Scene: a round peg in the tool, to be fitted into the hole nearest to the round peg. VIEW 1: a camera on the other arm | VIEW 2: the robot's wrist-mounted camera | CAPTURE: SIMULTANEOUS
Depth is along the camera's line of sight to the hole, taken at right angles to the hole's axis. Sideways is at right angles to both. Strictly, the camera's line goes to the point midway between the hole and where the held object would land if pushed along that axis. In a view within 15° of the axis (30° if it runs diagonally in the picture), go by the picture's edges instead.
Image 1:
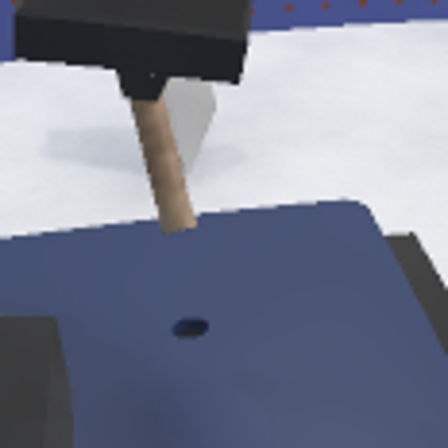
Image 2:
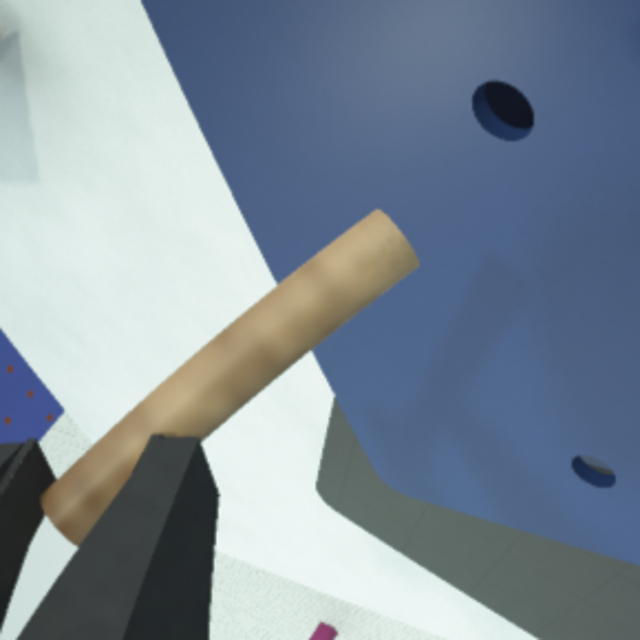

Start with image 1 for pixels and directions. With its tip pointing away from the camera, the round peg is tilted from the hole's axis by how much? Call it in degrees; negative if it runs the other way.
-28.0
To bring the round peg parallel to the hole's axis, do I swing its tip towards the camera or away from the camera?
Away
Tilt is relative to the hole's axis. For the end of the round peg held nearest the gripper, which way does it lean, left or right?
left
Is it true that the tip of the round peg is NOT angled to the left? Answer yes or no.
yes
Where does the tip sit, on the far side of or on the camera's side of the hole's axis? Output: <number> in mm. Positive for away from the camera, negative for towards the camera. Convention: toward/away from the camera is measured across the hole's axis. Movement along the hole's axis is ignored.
-1.6
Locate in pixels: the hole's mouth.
(190, 328)
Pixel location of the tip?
(180, 230)
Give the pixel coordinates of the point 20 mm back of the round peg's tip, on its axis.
(149, 109)
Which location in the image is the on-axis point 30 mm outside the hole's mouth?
(175, 165)
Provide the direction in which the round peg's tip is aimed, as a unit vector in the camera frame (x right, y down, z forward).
[0.24, 0.95, 0.20]
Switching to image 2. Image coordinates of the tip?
(397, 237)
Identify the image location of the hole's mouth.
(502, 111)
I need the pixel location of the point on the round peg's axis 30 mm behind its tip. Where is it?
(93, 493)
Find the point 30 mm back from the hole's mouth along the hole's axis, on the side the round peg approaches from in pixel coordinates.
(298, 324)
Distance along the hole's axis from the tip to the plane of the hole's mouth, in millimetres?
19.4 mm
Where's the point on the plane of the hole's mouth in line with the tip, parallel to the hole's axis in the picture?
(518, 114)
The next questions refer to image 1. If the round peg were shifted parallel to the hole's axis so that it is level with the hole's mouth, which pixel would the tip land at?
(189, 333)
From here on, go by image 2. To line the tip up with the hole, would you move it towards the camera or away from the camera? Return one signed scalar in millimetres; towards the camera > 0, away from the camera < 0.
-1.1
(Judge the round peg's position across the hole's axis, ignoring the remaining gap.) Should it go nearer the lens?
No
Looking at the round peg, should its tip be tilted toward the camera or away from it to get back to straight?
away
